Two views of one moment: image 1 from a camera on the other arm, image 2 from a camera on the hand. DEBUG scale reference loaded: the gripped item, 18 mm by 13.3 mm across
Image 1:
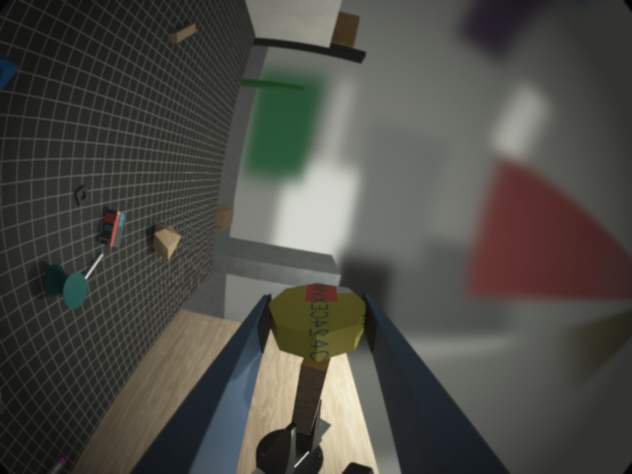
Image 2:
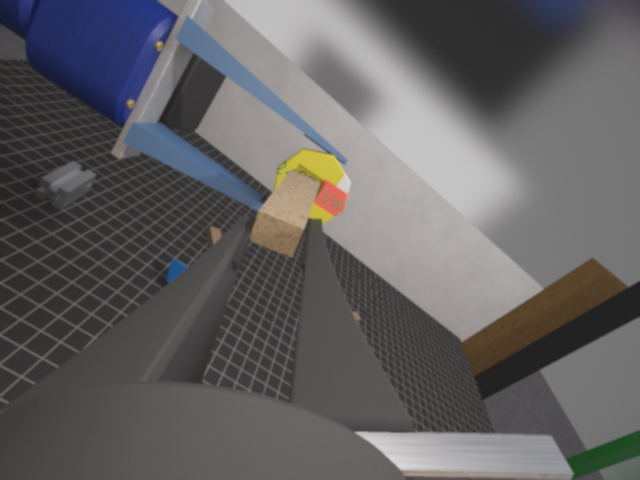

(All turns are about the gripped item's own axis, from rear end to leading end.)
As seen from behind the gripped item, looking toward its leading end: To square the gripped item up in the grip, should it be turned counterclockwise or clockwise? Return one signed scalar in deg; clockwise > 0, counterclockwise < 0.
-21
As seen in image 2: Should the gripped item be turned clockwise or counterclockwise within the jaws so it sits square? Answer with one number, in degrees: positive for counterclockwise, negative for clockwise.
21
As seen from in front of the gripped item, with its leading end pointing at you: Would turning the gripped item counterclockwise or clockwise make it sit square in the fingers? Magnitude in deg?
clockwise, 21°
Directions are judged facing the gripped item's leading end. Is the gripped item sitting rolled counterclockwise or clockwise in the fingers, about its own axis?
counterclockwise
